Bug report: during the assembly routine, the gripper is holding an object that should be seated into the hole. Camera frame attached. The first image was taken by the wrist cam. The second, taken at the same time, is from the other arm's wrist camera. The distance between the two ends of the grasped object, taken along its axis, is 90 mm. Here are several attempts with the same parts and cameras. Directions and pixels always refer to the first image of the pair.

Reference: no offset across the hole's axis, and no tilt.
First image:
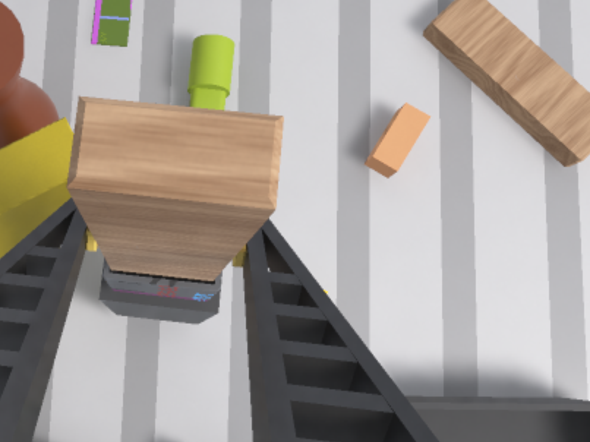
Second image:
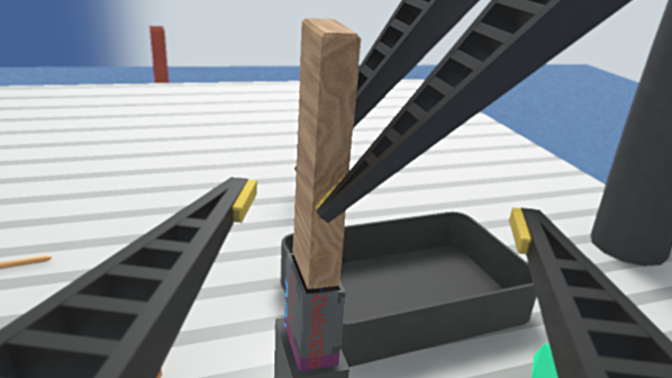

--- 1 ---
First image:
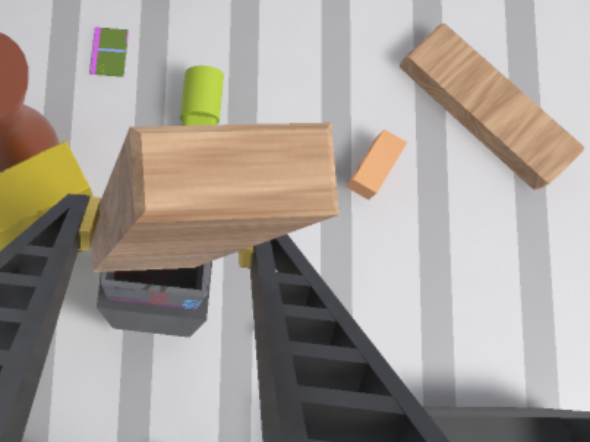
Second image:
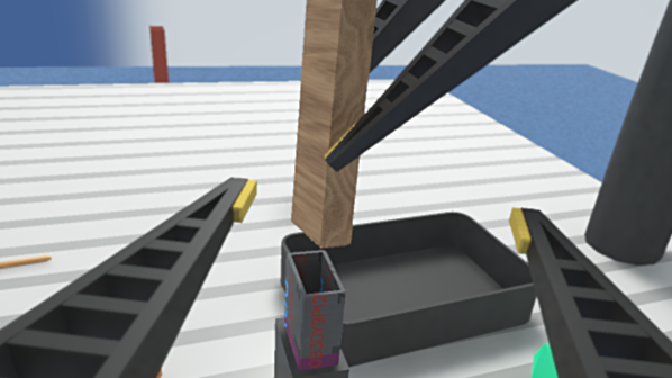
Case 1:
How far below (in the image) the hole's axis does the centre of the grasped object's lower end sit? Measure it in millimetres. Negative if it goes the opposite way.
-0.7
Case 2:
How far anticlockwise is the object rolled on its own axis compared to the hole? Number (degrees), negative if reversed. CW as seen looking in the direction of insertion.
+10
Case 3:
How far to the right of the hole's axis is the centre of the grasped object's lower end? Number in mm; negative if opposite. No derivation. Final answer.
-3.7
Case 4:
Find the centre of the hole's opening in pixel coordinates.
(156, 261)

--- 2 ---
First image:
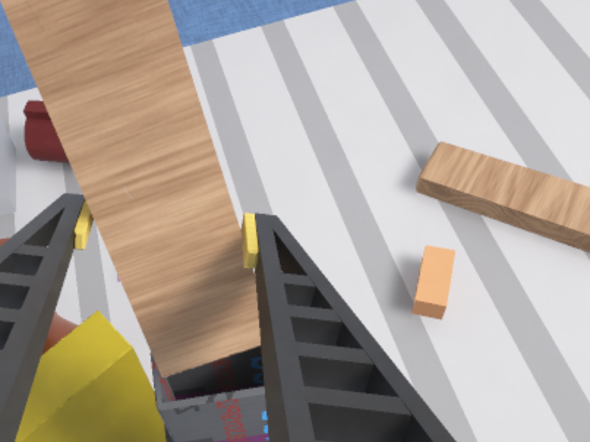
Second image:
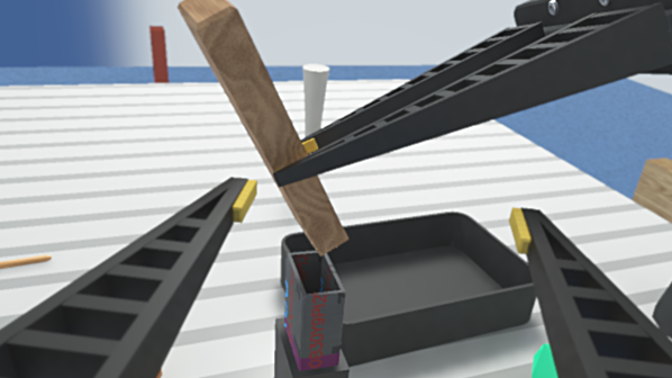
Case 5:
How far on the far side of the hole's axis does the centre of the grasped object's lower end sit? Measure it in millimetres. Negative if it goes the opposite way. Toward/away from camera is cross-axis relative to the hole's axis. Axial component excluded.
-2.5
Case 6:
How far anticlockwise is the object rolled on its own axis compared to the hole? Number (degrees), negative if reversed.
+7
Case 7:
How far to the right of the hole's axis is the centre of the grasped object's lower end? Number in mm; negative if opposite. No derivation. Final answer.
+1.7
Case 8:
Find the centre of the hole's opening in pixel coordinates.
(213, 368)

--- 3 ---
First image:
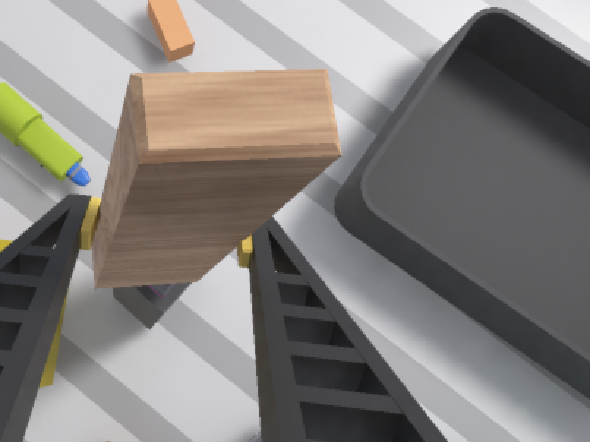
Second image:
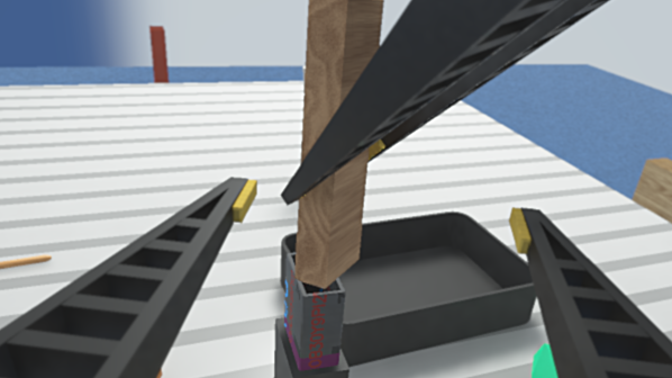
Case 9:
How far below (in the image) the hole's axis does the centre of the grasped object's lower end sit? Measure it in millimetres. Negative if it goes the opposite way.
+12.6
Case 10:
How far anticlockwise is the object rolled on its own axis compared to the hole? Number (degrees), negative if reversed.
-43
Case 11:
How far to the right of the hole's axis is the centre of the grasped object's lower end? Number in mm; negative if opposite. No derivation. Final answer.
-11.7
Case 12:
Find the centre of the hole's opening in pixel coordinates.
(184, 224)

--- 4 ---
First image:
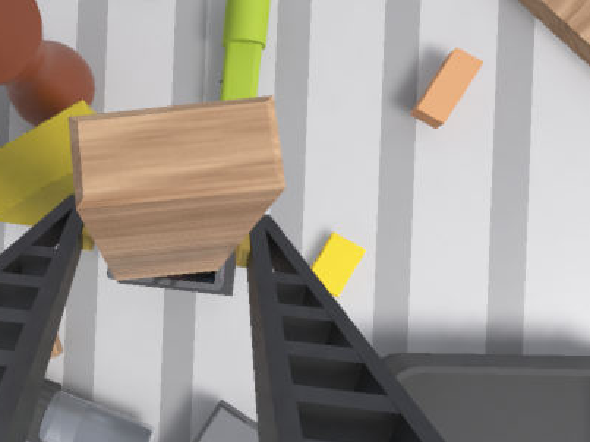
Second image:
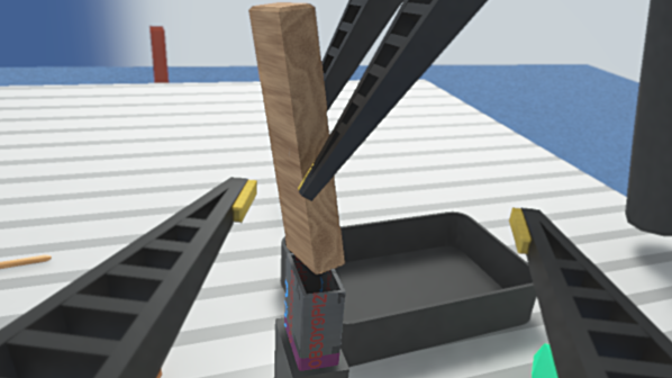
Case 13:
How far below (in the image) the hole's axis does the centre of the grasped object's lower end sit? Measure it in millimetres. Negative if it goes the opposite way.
-0.2
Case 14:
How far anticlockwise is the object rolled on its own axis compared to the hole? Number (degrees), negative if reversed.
+12
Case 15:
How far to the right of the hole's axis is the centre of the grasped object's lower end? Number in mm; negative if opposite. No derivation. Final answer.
+0.3
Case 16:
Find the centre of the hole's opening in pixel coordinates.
(165, 253)
